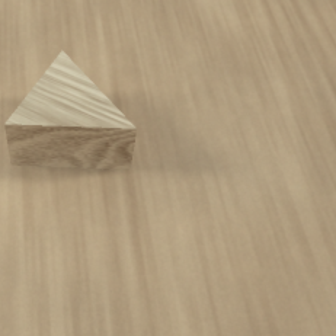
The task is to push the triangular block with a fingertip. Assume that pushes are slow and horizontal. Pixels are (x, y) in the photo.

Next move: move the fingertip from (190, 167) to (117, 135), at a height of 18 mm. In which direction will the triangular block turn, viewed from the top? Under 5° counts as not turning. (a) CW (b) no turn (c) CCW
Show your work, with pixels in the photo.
In the photo, it goes mostly left.
The center of mass is at (67, 121). Projected to the push's height, it's at (67, 114).
The push's line passes through the center of mass.
Pushing left, through the center of mass, slides it with almost no turn.
Answer: b
